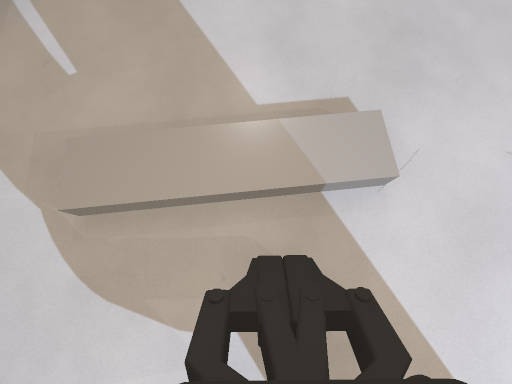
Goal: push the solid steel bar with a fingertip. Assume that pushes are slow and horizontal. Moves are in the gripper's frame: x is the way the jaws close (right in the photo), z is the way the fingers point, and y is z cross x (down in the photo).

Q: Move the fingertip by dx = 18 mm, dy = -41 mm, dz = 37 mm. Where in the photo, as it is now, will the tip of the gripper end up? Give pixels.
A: (316, 137)

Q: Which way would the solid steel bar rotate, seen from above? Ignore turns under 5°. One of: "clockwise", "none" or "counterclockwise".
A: counterclockwise
